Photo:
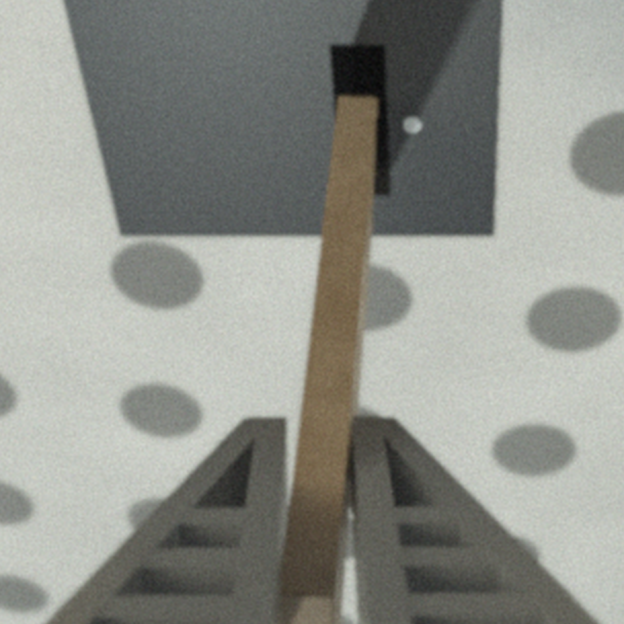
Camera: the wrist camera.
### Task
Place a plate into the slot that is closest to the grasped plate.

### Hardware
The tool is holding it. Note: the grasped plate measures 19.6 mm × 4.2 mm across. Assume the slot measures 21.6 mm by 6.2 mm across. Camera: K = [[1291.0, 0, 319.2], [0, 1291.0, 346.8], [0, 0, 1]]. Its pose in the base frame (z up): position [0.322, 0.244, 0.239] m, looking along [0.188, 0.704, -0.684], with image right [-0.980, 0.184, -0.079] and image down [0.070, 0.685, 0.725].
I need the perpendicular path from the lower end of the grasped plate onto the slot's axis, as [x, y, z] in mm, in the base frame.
[-0.7, -2.0, 0.0]
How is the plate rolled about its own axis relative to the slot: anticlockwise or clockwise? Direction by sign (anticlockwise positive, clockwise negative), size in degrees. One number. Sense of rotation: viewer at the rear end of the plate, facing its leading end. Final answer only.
-4
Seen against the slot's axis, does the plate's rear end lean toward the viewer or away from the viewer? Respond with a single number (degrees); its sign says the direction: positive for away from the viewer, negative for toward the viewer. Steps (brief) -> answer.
If it were straight, the plate would be seen about 39° from end-on
It's seen about 37° from end-on
Its rear end leans 39 - 37 = 2° toward the viewer, so its leading end points away from the viewer
So: -2
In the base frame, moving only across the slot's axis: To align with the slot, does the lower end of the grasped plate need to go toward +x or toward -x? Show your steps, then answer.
Move to the right ≈ 0.2 mm, along [-0.97, 0.24, 0.00]
Move away from the viewer ≈ -2.1 mm, along [0.24, 0.97, 0.00]
x: 0.2 × -0.97 + -2.1 × 0.24 = -0.7 mm
So: -x
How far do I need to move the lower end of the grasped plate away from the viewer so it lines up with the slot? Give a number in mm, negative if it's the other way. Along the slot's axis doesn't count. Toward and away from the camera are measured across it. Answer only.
-2.1
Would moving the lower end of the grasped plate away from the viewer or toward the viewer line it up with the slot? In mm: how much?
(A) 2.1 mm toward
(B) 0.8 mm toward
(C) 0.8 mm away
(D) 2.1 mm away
A
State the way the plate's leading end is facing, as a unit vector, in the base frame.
[0.00, 0.02, -1.00]
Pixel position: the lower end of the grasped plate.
(356, 168)
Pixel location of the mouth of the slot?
(361, 124)
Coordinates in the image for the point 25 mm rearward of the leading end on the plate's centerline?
(341, 320)
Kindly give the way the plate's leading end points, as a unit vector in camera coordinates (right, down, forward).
[0.08, -0.71, 0.70]
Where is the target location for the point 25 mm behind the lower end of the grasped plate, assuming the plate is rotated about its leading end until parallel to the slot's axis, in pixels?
(341, 325)
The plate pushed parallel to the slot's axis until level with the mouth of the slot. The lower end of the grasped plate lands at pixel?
(358, 138)
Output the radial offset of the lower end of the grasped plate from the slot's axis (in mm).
2.1
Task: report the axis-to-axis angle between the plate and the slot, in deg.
1
